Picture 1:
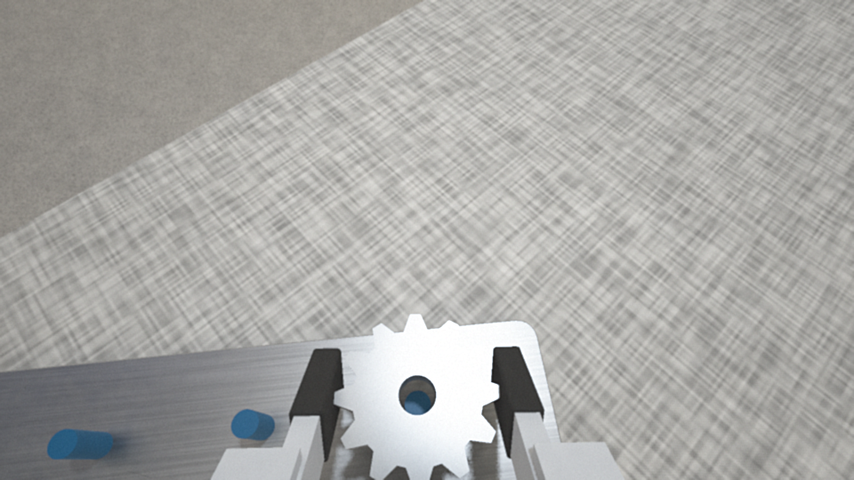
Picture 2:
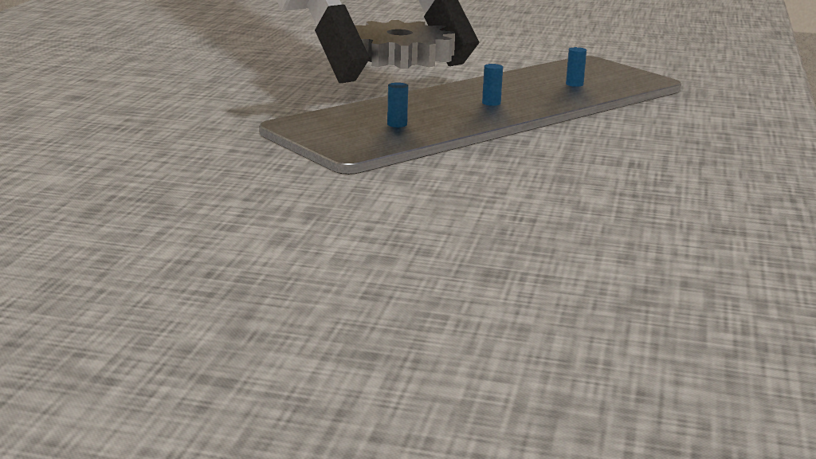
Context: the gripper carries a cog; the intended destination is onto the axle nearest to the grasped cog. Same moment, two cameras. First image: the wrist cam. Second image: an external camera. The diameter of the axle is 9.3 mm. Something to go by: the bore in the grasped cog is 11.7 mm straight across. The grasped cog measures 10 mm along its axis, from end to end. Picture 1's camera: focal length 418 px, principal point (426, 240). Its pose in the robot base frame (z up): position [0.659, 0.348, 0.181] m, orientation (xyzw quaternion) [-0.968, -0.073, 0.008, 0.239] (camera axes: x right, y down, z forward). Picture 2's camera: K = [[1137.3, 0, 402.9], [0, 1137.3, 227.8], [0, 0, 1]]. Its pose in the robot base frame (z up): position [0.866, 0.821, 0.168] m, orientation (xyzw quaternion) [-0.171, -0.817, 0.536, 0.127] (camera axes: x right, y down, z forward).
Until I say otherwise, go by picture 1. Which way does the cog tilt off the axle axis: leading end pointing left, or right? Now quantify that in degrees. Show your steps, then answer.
Leading end at (417, 398)
10 mm back along its center line: (417, 394)
If it were straight, that would be at (417, 394)
The difference has a component of 0.1 px left
At about 3.33 px/mm, that's 0.1 / 3.33 = 0.0 mm
Its rear end leans asin(0.0 / 10) = 0° that way
So: 0°
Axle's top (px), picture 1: (417, 404)
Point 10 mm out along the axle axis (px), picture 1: (417, 400)
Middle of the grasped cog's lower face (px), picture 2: (399, 54)
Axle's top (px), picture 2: (398, 85)
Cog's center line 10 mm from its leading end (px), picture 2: (399, 32)
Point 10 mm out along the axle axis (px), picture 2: (398, 63)
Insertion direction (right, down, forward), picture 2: [-0.03, 0.92, 0.39]
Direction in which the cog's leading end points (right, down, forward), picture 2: [-0.03, 0.92, 0.39]
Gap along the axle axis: 14.5 mm
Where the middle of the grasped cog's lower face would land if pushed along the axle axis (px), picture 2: (398, 85)
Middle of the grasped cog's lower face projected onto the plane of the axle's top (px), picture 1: (417, 404)
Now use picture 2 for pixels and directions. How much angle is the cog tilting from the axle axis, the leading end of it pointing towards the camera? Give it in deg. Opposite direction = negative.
0
